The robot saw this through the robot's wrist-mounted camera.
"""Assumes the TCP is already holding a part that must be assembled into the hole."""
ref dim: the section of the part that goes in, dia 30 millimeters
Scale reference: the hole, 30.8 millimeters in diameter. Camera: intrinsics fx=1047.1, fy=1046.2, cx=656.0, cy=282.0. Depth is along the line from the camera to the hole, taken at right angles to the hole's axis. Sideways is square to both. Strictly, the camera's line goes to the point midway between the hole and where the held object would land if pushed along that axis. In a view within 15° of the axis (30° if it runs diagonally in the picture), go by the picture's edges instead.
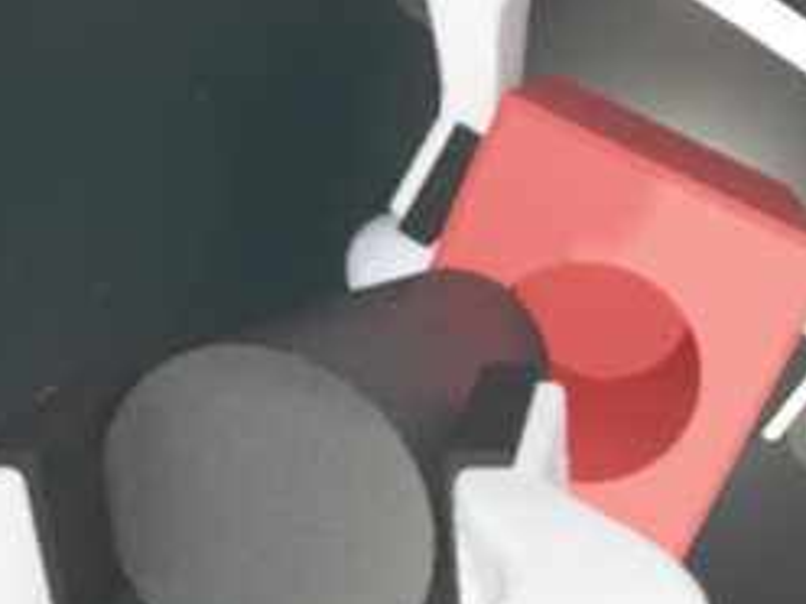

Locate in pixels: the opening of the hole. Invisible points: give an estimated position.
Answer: (585, 375)
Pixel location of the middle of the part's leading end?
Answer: (456, 363)
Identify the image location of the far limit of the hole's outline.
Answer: (540, 474)
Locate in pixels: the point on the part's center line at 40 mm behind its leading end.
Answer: (290, 496)
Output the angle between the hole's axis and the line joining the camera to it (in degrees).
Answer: 18.8 degrees
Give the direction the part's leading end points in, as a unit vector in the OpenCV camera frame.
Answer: [0.20, -0.23, 0.95]
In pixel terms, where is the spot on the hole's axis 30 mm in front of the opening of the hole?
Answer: (563, 466)
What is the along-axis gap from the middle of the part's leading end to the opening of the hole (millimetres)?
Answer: 3.6 mm
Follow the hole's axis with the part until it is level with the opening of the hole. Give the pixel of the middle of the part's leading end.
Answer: (461, 354)
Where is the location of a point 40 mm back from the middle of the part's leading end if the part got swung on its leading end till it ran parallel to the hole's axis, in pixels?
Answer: (369, 497)
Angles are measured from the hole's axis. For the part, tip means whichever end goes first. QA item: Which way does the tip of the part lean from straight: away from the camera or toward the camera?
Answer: The tip leans 4.8° toward the camera.
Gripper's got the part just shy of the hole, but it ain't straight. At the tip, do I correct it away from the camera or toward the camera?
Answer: Away
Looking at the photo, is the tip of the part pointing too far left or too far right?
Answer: It's pointing too far right.
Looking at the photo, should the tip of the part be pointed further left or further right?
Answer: It should be pointed further left.
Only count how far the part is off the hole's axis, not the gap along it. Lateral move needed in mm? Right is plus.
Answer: 15.9 mm
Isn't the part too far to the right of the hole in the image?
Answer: No
